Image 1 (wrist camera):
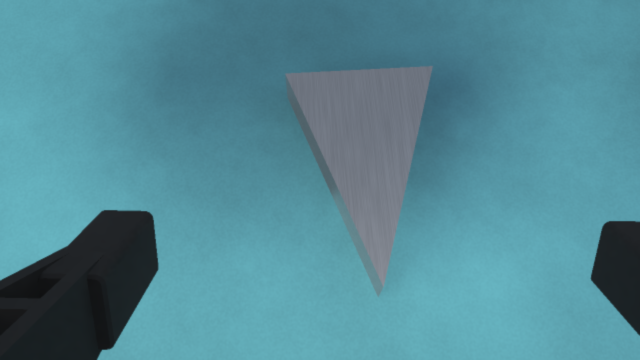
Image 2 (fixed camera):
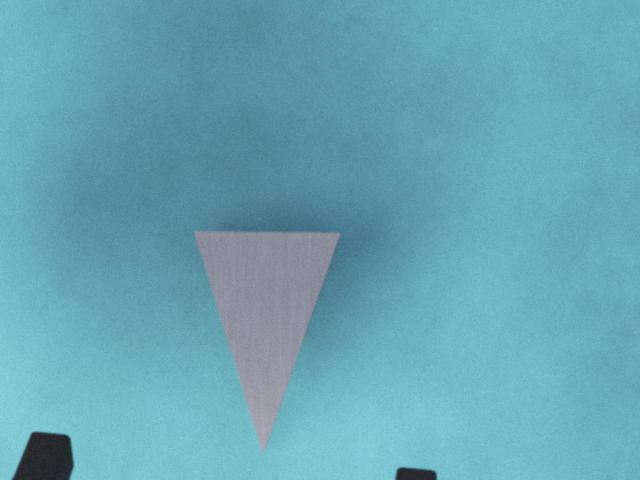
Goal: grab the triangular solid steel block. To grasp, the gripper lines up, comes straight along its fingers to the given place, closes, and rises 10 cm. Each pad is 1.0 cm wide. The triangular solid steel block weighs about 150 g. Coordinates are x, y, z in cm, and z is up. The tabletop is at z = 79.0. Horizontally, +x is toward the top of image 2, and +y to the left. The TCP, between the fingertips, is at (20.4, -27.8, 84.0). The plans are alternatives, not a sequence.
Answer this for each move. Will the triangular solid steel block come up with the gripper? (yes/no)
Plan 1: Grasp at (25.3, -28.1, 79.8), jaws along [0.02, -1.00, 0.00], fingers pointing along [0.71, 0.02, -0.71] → yes
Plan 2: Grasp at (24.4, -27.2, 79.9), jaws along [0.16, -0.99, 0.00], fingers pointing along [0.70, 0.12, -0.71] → yes
